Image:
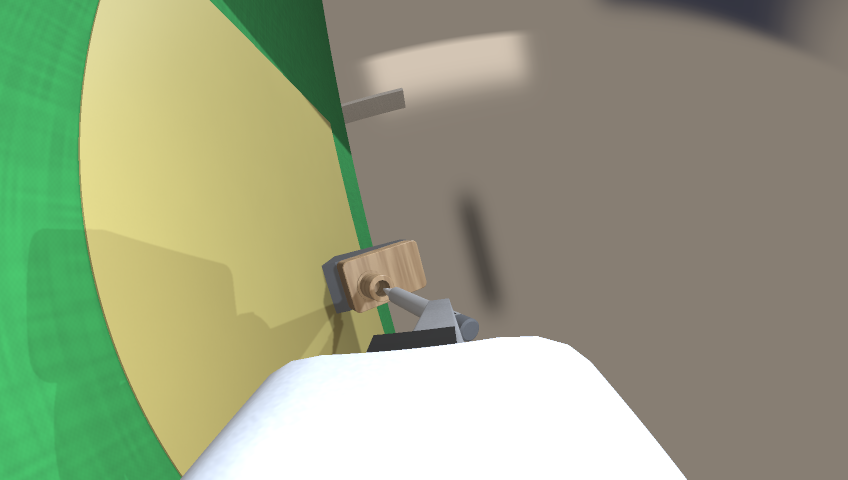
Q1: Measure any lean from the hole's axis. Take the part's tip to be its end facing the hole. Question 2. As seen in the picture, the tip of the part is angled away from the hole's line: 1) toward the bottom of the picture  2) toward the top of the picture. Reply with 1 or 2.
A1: 2
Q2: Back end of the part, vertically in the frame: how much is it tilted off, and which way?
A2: 4°, down
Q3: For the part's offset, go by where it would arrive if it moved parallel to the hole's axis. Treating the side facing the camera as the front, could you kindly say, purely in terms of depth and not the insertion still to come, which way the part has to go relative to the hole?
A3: Toward the back
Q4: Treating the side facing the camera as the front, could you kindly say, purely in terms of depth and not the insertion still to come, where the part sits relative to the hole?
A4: In front of it
